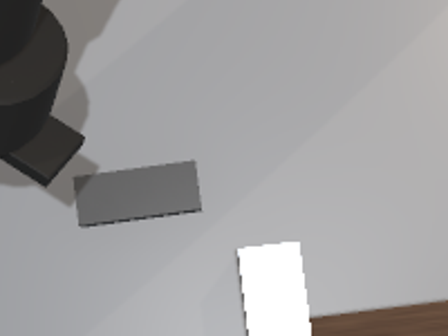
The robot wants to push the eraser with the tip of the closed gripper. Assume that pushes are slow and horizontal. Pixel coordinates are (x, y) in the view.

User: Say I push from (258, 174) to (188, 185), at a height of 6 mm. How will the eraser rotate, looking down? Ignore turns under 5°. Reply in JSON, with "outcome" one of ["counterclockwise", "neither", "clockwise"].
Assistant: {"outcome": "neither"}
